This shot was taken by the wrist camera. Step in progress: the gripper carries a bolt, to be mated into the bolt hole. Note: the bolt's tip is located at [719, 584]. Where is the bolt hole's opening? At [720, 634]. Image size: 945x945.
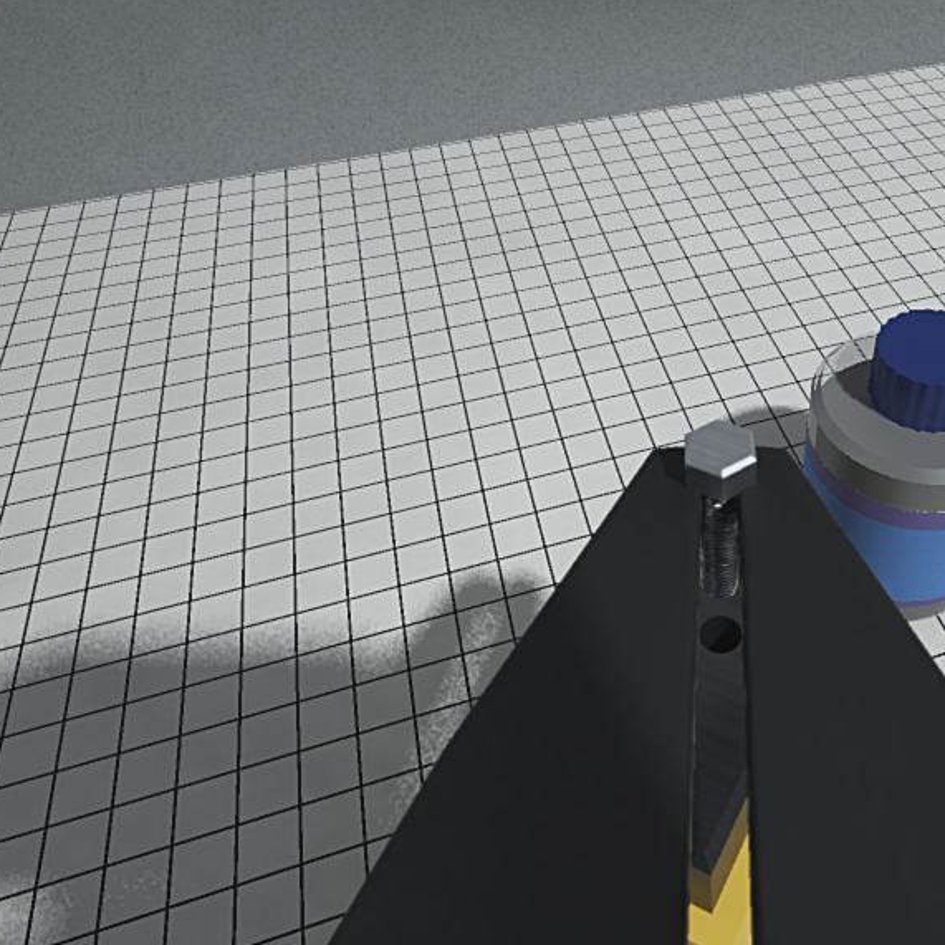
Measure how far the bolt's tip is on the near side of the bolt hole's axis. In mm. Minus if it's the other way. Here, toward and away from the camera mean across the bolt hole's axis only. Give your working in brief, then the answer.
Tip at [719, 584], bolt hole at [720, 634]
Gap along the axis ≈ 17.5 mm
Pushed straight in, it lands at [719, 650]
Its miss has a component of 16.4 px to the near side
Scale that way ≈ 5.87 px/mm
Offset = 16.4 / 5.87 = 2.8 mm
Answer: 2.8
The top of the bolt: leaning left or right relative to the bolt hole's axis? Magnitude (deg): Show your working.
Tip at [719, 584]
20 mm back along its center line: [719, 487]
If it were straight, that would be at [719, 487]
The difference has a component of 0.0 px left
At about 8.52 px/mm, that's 0.0 / 8.52 = 0.0 mm
Its top leans asin(0.0 / 20) = 0° that way
Answer: 0 degrees
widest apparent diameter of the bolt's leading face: 36 px
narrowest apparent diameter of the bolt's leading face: 30 px
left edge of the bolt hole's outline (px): [699, 634]
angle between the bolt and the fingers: 73 degrees
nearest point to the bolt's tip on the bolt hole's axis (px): [720, 567]
